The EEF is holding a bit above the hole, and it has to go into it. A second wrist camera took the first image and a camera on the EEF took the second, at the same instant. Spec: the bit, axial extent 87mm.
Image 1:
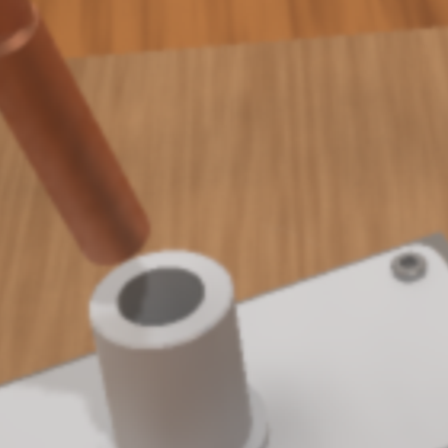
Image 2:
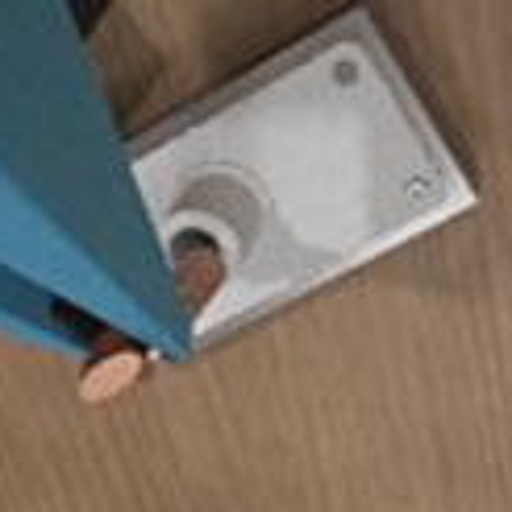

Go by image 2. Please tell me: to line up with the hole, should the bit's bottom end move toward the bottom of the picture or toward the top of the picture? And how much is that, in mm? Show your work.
Leading end at (204, 270), hole at (195, 253)
Gap along the axis ≈ 9.2 mm
Pushed straight in, it lands at (215, 251)
Its miss has a component of 1.4 px toward the top of the picture
Scale that way ≈ 4.82 px/mm
Offset = 1.4 / 4.82 = 0.3 mm
=> Down, 0.3 mm
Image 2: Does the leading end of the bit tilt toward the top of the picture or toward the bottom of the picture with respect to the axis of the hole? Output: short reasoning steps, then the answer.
Leading end at (204, 270)
50 mm back along its center line: (160, 319)
If it were straight, that would be at (126, 396)
The difference has a component of 72.7 px toward the top of the picture
At about 5.95 px/mm, that's 72.7 / 5.95 = 12.2 mm
Its tail end leans asin(12.2 / 50) = 14° that way, so its leading end points toward the bottom of the picture
=> Down
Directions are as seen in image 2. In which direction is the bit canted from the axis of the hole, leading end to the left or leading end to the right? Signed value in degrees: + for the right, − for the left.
-8
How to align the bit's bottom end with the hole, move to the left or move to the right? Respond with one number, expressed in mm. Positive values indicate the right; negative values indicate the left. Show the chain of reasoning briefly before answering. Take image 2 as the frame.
Leading end at (204, 270), hole at (195, 253)
Gap along the axis ≈ 9.2 mm
Pushed straight in, it lands at (215, 251)
Its miss has a component of 20.1 px to the right
Scale that way ≈ 5.11 px/mm
Offset = 20.1 / 5.11 = 3.9 mm
=> -3.9
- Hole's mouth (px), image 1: (161, 296)
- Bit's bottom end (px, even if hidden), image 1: (117, 239)
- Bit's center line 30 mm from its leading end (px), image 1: (27, 77)
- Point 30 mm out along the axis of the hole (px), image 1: (125, 96)
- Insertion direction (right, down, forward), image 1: [0.04, 0.85, 0.53]
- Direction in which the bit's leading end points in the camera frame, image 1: [0.18, 0.68, 0.71]
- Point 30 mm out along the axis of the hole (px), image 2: (153, 318)
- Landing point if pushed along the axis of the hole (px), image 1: (128, 298)
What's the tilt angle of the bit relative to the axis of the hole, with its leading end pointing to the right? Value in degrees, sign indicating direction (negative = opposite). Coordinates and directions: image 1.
12
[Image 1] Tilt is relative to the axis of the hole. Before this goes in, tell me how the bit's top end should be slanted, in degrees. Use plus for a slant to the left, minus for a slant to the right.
-12°
